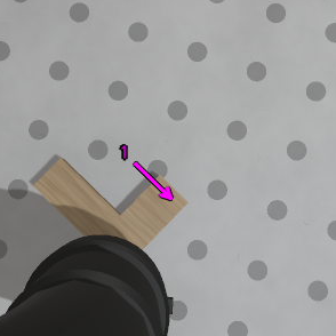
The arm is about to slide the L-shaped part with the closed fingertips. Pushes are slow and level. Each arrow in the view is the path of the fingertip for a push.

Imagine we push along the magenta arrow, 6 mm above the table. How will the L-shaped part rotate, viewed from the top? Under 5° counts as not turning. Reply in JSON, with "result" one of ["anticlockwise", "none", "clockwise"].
{"result": "clockwise"}
